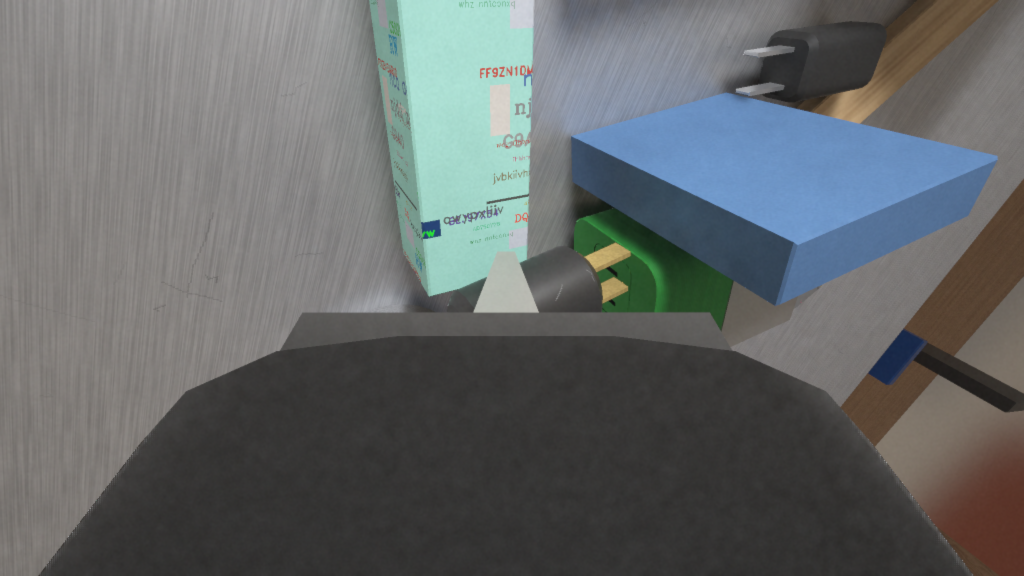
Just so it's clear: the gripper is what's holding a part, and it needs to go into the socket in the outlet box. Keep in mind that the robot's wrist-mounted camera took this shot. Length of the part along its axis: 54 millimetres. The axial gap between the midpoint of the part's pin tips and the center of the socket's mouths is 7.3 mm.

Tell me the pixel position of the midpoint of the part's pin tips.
(622, 266)
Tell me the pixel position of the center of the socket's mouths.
(610, 285)
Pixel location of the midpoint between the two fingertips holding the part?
(506, 310)
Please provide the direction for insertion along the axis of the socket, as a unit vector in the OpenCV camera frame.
[0.90, -0.31, 0.31]
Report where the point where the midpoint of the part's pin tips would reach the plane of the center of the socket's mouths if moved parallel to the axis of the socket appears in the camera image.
(642, 259)
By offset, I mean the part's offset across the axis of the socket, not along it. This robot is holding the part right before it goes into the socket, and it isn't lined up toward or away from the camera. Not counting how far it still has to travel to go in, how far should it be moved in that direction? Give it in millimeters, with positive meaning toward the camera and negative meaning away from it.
-24 mm
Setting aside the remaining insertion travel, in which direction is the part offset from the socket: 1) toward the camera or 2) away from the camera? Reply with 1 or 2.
1
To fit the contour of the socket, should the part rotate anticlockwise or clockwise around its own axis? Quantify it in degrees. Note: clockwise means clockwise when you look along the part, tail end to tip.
anticlockwise, 1°
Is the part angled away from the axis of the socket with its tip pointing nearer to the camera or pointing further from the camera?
further
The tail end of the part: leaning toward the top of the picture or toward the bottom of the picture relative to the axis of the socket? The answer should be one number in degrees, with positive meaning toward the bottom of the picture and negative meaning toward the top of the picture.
5
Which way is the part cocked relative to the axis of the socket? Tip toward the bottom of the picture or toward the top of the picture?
up
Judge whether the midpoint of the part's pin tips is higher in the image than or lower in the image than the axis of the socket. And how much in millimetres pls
higher, 4 mm
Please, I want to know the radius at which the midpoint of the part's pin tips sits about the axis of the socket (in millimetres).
24 mm
